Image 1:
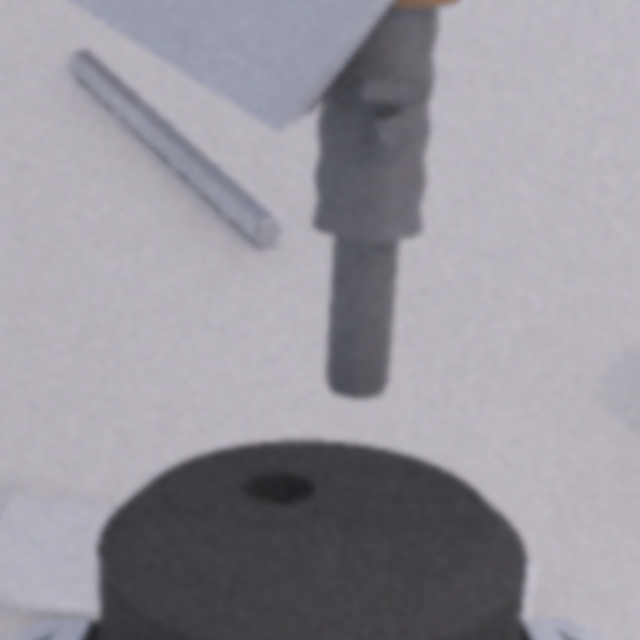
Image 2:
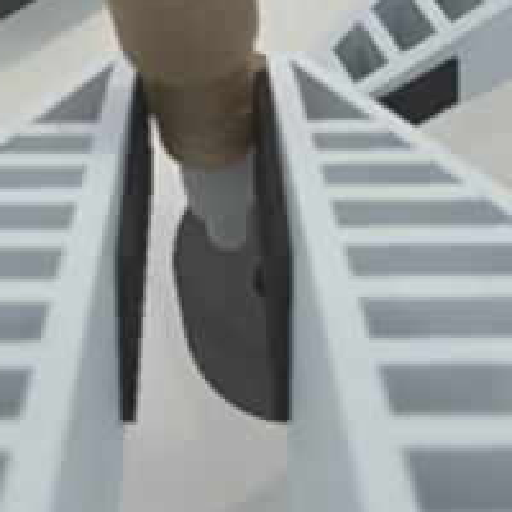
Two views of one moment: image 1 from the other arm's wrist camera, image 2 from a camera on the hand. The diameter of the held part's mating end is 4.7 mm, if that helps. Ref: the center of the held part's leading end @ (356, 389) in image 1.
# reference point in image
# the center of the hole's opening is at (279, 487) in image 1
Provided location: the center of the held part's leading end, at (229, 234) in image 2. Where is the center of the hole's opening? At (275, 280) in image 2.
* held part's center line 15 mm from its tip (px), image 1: (370, 183)
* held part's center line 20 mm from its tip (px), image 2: (214, 158)
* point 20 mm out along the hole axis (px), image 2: (274, 212)
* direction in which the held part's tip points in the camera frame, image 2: [0.10, 0.52, 0.85]
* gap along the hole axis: 6.6 mm
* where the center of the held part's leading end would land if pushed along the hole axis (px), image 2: (231, 255)
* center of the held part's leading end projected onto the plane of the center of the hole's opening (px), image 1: (352, 471)
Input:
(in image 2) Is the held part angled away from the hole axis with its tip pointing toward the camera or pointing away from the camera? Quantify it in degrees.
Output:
0.0 degrees
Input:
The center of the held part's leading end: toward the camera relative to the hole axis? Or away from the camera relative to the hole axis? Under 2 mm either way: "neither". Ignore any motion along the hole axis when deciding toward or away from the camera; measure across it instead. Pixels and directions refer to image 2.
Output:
away
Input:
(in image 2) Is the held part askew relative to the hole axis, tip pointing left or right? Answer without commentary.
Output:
right
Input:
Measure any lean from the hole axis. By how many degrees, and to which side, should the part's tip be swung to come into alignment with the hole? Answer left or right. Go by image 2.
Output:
2.3 degrees, left
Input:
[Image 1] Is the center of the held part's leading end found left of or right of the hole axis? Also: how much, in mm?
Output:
5.4 mm right
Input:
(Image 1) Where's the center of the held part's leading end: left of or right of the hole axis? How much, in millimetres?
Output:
5.4 mm right
